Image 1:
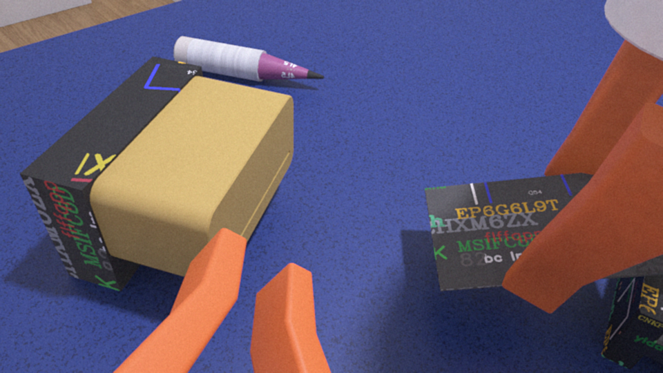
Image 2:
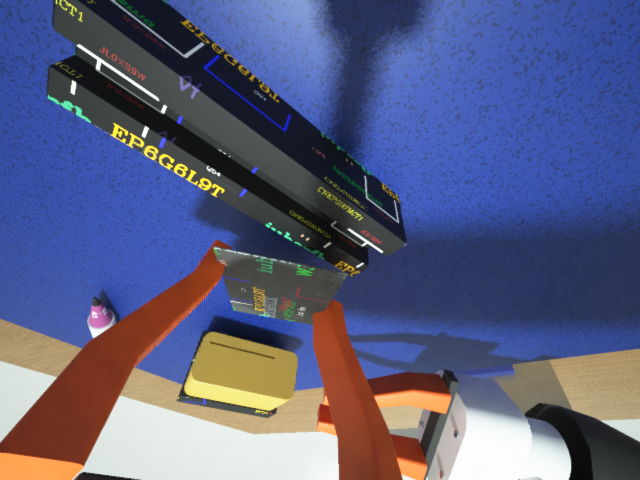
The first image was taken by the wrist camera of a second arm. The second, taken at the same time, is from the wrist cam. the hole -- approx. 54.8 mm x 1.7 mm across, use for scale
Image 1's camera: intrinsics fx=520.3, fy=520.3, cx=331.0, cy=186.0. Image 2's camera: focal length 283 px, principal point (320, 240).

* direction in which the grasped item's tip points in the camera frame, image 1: [-0.99, 0.10, 0.13]
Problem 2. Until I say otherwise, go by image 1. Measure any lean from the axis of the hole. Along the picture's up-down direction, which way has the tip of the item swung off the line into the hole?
Downward
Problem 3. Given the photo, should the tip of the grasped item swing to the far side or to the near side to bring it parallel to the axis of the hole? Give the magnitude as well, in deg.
2 degrees to the far side
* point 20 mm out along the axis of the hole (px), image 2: (249, 341)
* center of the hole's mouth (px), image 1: (267, 189)
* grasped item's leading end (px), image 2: (275, 317)
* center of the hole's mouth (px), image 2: (243, 350)
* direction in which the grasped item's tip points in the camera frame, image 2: [-0.17, 0.50, 0.85]
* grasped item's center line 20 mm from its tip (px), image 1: (483, 230)
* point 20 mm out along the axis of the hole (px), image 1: (312, 201)
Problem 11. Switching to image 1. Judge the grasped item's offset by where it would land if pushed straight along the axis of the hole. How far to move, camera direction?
2.7 mm away from the camera.
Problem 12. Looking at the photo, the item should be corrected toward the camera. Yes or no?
No
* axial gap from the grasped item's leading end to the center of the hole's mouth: 70.5 mm
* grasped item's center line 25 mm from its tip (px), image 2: (276, 306)
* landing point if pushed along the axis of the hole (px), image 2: (246, 352)
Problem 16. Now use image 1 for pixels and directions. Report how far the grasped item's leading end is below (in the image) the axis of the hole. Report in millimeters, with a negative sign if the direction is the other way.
1.6
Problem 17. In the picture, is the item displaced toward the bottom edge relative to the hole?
Yes
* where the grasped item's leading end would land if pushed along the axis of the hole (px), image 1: (264, 193)
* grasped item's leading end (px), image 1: (431, 234)
